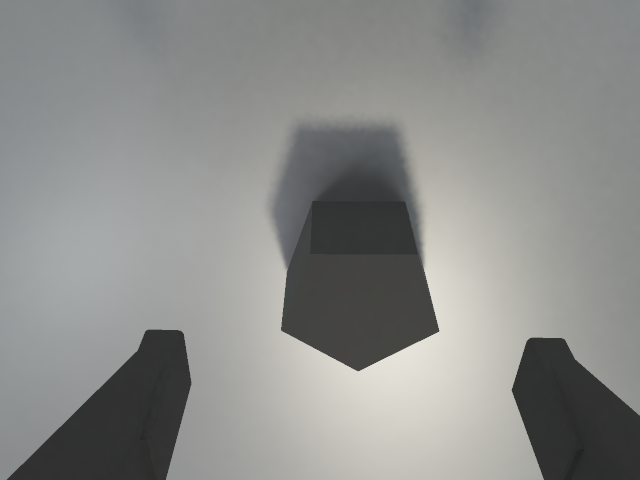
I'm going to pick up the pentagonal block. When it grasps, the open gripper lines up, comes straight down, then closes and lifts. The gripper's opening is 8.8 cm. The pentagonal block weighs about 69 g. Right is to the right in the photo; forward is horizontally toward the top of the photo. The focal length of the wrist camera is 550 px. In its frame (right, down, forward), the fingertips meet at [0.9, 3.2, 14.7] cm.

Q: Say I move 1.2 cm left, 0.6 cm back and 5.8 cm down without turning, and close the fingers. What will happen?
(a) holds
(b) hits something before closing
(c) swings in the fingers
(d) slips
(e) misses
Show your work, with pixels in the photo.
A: Open fingertips: [191, 252] and [436, 257]
Their height above the table: 2.1 cm
Way in: clear.
The fingers overlap it by 1.4 cm from their tips.
Width at the pads: 4.6 cm
Once gripped, the pads press on it about 20° from head-on.
Weight: about 69 g
Center of mass: [358, 280], 1.3 cm horizontally from the middle of where it's gripped
The pads can hold that.
Answer: a

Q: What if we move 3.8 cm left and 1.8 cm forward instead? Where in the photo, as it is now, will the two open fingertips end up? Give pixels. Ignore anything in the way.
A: [25, 306] and [378, 314]

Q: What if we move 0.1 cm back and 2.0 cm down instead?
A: [202, 312] and [498, 318]

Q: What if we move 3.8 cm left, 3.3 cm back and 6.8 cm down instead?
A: [140, 293] and [358, 298]

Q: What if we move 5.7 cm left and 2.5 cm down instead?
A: [19, 298] and [308, 304]

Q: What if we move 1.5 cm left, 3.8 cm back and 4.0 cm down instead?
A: [182, 353] and [424, 358]

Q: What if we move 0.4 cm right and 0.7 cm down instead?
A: [206, 340] and [524, 346]
